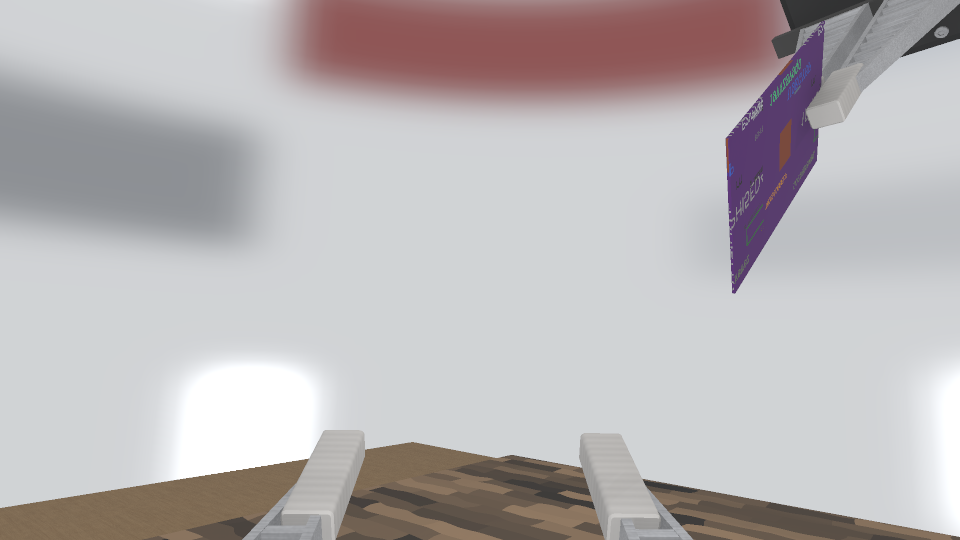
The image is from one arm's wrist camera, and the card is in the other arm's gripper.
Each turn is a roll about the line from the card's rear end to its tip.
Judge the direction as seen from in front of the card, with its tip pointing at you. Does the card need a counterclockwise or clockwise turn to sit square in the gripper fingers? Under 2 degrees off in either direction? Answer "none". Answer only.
Counterclockwise
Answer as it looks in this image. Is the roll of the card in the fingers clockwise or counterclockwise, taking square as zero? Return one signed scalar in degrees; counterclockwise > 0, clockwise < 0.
-20
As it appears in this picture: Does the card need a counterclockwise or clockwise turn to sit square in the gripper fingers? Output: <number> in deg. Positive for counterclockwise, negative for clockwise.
20
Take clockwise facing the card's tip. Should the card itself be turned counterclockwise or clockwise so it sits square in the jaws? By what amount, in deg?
Counterclockwise, 20 degrees
